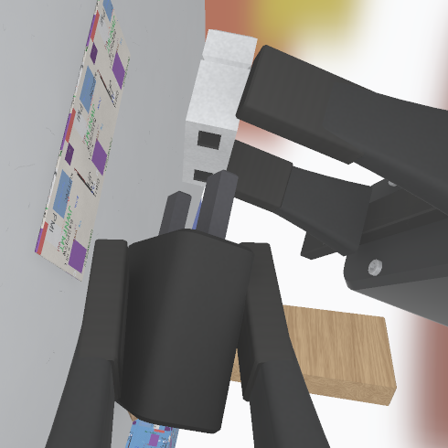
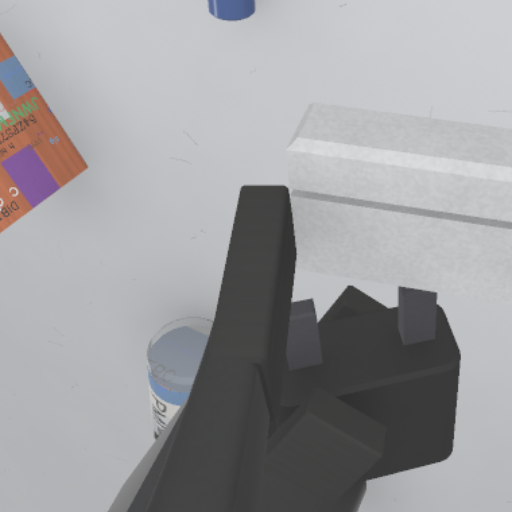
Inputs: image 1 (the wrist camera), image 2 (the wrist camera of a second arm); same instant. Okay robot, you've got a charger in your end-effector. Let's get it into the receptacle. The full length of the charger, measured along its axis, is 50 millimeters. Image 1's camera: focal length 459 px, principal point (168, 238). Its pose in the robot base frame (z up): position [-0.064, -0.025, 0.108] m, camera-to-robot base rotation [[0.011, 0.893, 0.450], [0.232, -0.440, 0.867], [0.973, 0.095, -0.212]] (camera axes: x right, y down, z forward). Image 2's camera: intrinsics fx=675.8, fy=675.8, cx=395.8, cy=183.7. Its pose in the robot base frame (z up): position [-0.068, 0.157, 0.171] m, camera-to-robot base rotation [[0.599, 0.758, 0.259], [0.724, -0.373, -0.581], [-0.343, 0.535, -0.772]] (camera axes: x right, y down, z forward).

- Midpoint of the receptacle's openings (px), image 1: (205, 160)
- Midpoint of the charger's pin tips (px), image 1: (199, 185)
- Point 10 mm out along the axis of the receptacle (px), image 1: (197, 195)
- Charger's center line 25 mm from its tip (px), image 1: (175, 289)
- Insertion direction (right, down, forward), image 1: [0.23, -0.94, 0.25]
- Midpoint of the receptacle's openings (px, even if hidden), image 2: (411, 260)
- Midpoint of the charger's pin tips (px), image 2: (358, 295)
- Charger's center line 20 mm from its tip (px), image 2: (362, 362)
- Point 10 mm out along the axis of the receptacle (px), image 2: (408, 299)
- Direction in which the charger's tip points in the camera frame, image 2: [-0.01, -0.77, -0.64]
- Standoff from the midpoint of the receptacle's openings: 10.9 mm
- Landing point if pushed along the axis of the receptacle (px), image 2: (357, 253)
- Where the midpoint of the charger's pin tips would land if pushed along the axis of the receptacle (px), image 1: (209, 144)
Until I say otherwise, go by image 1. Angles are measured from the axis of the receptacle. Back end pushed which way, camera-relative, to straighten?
Toward the camera.
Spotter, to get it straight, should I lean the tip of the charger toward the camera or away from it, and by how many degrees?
Away from the camera, 2.6°
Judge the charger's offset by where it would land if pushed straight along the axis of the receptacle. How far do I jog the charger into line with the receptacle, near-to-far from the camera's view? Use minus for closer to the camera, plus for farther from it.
+9.1 mm
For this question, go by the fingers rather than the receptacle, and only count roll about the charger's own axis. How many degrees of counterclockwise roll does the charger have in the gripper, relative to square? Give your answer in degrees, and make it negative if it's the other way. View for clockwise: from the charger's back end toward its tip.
-22.4
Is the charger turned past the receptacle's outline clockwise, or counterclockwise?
clockwise
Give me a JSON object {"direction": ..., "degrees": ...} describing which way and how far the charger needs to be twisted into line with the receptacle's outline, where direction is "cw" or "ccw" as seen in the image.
{"direction": "ccw", "degrees": 25.0}
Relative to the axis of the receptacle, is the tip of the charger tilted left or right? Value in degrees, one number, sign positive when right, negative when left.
-0.3
